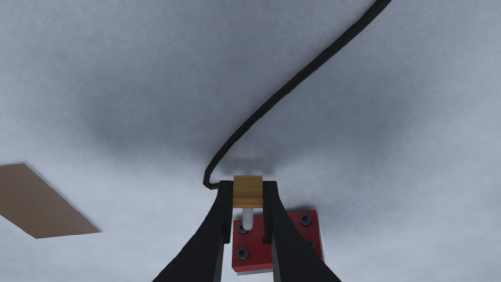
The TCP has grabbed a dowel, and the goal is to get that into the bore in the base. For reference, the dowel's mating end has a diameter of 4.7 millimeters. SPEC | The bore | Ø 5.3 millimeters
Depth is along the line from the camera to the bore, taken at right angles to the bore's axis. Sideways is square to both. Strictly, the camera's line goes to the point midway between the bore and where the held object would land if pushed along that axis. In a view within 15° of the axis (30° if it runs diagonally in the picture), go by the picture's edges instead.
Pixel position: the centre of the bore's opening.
[267, 239]

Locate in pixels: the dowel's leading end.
[247, 226]

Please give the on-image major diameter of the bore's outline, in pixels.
11 px

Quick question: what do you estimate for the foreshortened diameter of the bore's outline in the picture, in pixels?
10 px

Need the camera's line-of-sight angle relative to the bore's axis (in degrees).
28.7°

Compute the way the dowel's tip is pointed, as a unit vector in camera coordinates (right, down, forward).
[-0.01, 0.67, 0.74]

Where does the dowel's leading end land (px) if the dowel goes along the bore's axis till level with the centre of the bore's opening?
[255, 239]

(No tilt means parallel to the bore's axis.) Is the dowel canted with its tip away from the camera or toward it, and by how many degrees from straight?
Tip away from the camera, 6.7°

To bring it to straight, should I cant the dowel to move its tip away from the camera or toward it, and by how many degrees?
Tip toward the camera, 6.7°

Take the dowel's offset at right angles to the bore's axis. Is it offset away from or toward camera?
Away

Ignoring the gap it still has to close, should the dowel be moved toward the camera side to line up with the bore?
Yes

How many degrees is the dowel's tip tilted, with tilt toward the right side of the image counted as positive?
-14.2°

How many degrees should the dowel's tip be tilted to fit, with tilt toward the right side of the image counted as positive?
14.2°

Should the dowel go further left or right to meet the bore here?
right

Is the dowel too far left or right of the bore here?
left

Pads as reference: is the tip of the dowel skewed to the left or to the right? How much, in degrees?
0.0°
